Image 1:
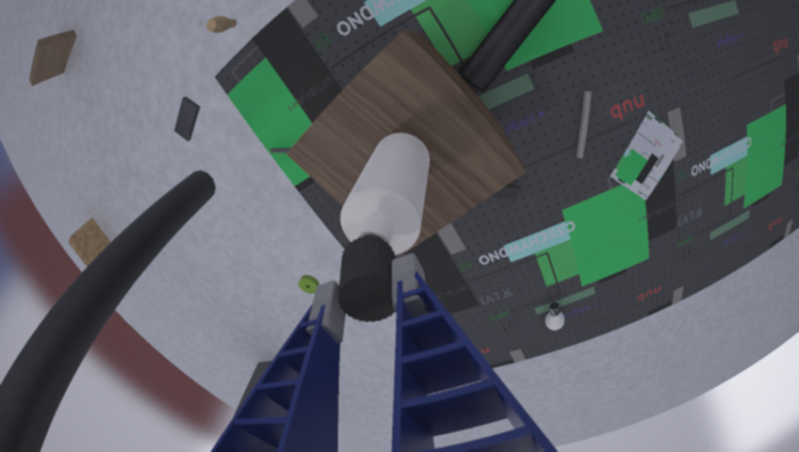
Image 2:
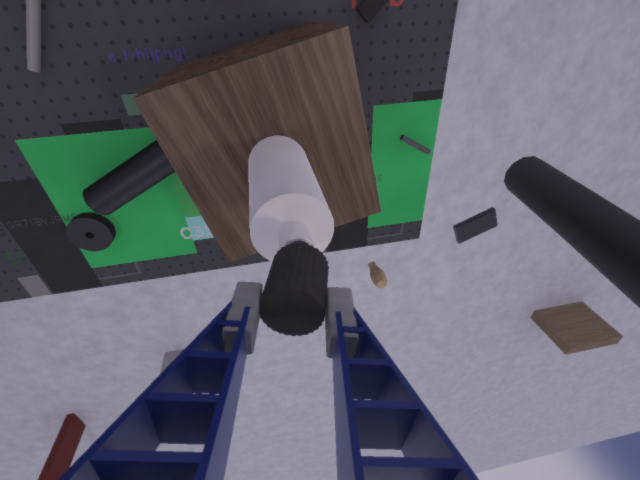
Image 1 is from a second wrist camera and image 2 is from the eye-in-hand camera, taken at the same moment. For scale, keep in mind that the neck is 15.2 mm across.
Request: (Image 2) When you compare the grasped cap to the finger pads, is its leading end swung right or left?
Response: right

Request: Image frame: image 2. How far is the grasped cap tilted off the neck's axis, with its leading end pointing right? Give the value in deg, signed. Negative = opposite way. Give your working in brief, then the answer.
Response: Leading end at [300, 266]
20 mm back along its center line: [293, 301]
If it were straight, that would be at [308, 301]
The difference has a component of 14.4 px left
At about 2.87 px/mm, that's 14.4 / 2.87 = 5.0 mm
Its tail end leans asin(5.0 / 20) = 14° that way, so its leading end points right
=> 14

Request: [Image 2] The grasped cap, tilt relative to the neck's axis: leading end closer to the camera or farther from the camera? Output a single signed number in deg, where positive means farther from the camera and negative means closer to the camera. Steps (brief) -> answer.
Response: Leading end at [300, 266]
20 mm back along its center line: [293, 301]
If it were straight, that would be at [308, 301]
The difference has a component of 2.1 px closer to the camera
At about 2.01 px/mm, that's 2.1 / 2.01 = 1.0 mm
Its tail end leans asin(1.0 / 20) = 3° that way, so its leading end points farther from the camera
=> 3
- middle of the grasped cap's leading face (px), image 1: [368, 259]
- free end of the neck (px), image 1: [372, 245]
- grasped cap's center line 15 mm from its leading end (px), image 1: [369, 281]
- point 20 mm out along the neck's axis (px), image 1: [362, 276]
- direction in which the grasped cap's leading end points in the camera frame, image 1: [-0.09, -0.47, 0.88]
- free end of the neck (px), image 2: [297, 252]
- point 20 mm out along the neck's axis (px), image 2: [304, 284]
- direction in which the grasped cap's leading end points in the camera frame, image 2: [0.07, -0.56, 0.83]
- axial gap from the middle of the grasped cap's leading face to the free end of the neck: 9.3 mm
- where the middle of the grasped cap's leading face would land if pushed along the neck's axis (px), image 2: [297, 252]
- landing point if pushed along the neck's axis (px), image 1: [372, 245]
